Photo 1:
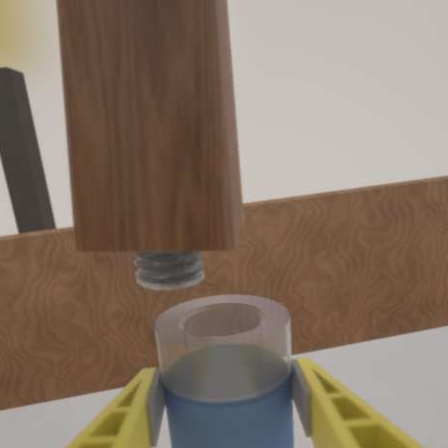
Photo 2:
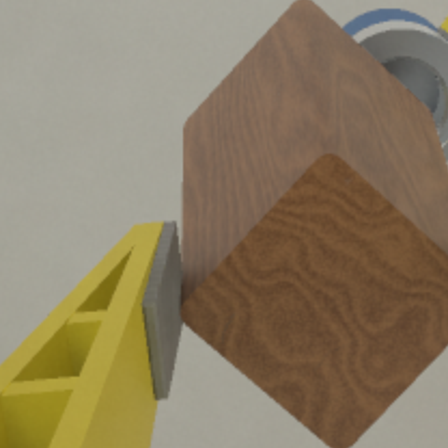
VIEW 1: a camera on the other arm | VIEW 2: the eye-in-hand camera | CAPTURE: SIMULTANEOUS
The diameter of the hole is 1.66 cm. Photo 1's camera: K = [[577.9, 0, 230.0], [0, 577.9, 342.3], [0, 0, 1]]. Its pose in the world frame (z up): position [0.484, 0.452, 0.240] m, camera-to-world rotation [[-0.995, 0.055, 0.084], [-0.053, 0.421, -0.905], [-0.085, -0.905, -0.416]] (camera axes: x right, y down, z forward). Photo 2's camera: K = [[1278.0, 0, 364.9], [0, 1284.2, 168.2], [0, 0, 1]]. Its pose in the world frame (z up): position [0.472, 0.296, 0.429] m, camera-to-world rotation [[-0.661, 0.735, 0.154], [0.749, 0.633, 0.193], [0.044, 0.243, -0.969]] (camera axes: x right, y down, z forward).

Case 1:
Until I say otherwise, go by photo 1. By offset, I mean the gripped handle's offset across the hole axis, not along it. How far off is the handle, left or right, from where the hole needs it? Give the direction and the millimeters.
10 mm left
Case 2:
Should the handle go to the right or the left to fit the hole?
It should go to the right.
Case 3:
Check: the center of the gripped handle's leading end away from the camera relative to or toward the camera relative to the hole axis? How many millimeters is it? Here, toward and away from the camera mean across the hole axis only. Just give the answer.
14 mm away
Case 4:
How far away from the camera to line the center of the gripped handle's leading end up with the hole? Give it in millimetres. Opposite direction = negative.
-14
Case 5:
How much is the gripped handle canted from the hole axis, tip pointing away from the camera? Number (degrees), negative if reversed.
-1
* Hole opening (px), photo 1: (221, 318)
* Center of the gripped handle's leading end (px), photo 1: (170, 279)
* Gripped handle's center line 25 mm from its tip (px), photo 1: (162, 166)
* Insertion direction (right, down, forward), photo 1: [0.07, 0.90, 0.42]
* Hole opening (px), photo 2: (401, 104)
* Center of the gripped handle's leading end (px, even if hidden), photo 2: (307, 114)
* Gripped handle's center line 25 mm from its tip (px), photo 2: (310, 137)
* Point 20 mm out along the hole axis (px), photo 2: (411, 126)
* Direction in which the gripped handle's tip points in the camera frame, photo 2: [-0.07, -0.19, 0.98]
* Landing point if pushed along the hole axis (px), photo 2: (307, 109)
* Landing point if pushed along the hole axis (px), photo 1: (173, 299)
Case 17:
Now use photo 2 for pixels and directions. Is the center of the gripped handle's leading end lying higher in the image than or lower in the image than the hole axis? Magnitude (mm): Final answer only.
1 mm lower
